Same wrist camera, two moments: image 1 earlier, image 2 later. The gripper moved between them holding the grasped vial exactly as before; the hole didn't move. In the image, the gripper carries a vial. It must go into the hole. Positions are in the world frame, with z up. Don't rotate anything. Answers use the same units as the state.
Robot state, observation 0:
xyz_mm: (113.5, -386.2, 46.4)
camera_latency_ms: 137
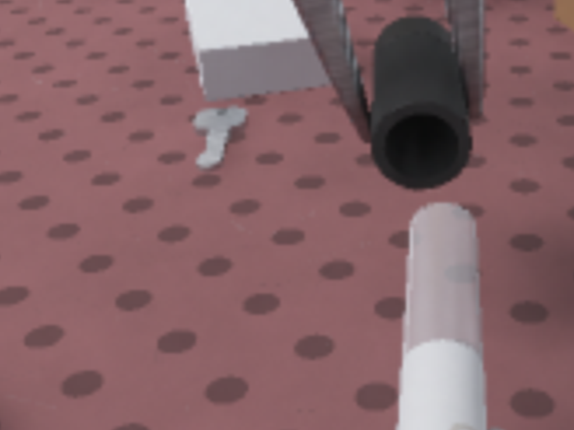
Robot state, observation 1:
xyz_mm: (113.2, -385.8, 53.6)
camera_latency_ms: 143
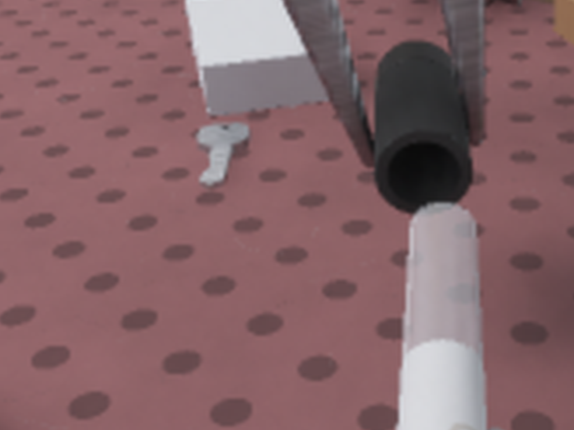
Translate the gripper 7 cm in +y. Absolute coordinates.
(113.2, -315.8, 53.6)

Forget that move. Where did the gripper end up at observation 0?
(113.5, -386.2, 46.4)
